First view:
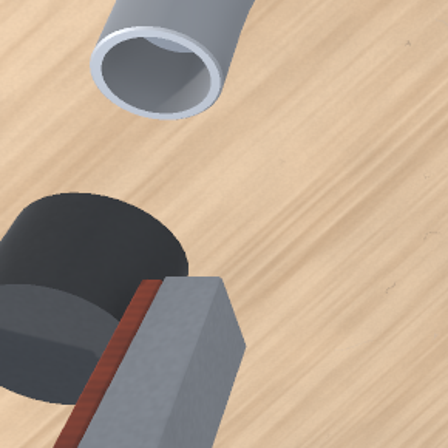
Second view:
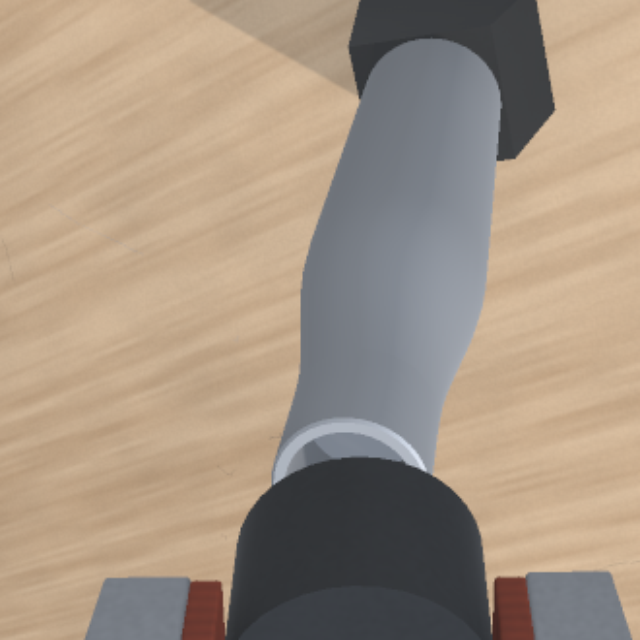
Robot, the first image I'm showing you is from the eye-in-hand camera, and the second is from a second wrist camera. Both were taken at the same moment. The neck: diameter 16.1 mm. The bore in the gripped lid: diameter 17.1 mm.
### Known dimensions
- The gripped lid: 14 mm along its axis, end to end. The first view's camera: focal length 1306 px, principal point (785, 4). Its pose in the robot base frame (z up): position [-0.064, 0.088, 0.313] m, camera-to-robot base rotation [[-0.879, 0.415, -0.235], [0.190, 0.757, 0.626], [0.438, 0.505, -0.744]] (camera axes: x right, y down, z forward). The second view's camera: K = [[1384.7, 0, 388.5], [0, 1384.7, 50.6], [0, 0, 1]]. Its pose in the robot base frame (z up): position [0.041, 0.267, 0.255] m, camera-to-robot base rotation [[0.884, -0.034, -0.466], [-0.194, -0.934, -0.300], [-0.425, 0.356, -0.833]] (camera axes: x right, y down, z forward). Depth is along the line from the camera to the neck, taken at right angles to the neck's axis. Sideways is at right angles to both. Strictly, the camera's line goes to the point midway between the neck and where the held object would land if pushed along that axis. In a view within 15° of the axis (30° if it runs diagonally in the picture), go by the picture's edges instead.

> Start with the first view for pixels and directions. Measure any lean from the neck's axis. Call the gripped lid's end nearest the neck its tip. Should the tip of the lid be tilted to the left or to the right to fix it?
The tip should be tilted to the left.

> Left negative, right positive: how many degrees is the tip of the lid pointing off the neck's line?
7°

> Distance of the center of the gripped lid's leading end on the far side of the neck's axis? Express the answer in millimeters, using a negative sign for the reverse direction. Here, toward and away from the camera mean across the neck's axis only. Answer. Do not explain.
10.1

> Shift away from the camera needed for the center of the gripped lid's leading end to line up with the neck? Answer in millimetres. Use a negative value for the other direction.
-10.1
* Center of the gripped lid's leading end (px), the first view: (102, 252)
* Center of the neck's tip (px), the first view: (156, 76)
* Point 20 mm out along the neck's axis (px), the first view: (113, 187)
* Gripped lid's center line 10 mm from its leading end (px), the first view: (65, 316)
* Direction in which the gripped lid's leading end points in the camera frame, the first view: [0.00, -0.58, 0.82]
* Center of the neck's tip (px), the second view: (349, 488)
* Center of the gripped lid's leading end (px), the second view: (359, 555)
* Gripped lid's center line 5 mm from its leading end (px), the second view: (359, 599)
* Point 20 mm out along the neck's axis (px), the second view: (319, 632)
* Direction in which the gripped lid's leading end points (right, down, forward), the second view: [-0.01, -0.37, 0.93]
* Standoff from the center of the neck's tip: 21.3 mm
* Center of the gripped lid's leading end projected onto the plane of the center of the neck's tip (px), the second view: (387, 409)
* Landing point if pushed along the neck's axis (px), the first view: (148, 131)
